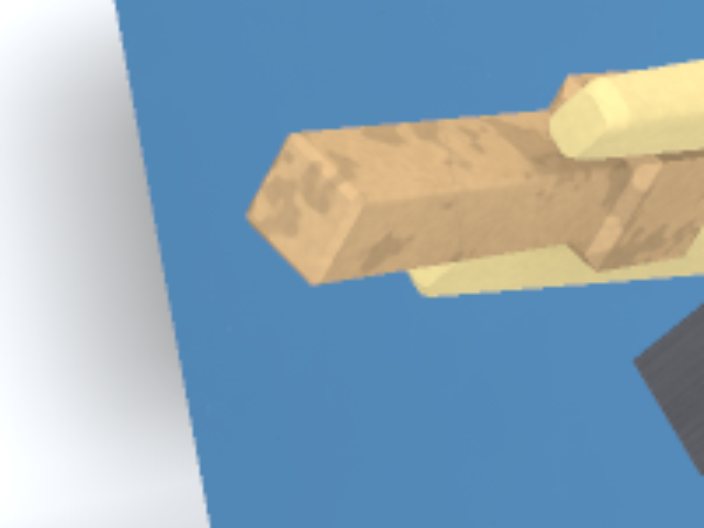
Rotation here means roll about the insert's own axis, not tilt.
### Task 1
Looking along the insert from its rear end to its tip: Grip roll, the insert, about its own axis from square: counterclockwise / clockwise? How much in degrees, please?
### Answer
17.4° clockwise
